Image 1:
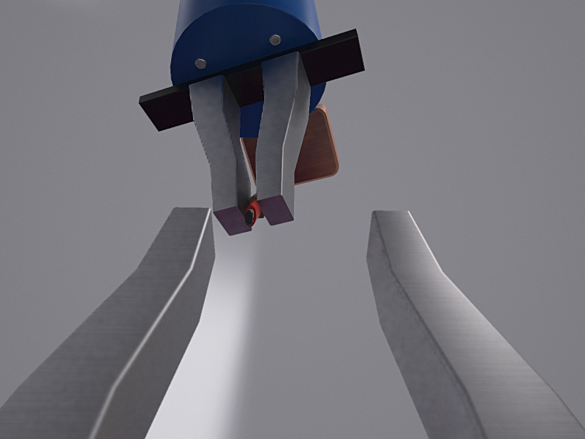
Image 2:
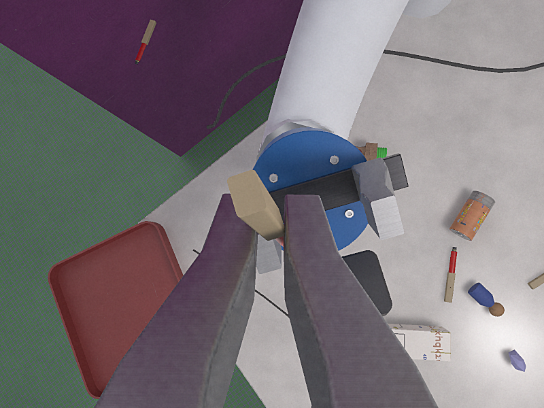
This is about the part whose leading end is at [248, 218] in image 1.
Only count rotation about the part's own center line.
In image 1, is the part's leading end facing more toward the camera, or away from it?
Toward
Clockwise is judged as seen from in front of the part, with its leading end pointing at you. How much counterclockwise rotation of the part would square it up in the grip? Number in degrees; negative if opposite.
18.0
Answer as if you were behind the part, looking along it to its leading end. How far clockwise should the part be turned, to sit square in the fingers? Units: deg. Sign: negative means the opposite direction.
18.0
